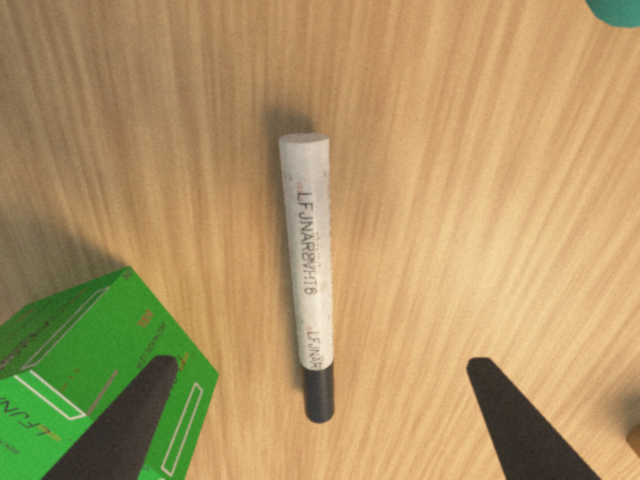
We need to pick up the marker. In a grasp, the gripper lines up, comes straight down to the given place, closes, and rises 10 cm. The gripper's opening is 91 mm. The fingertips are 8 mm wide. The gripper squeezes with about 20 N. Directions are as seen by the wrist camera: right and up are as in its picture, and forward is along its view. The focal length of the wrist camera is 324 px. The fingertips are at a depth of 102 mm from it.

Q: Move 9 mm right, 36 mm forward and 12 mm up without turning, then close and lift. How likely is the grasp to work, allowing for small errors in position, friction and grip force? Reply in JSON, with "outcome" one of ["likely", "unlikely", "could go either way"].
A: {"outcome": "likely"}

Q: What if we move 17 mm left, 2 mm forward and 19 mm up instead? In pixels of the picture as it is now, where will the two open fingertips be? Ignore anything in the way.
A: (128, 301) and (411, 302)

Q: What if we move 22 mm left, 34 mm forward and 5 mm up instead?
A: (162, 319) and (378, 320)

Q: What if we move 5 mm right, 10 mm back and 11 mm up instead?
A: (178, 337) and (499, 338)

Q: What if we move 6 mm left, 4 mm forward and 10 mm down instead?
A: (164, 389) and (443, 391)

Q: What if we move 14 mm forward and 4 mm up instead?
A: (194, 337) and (449, 338)
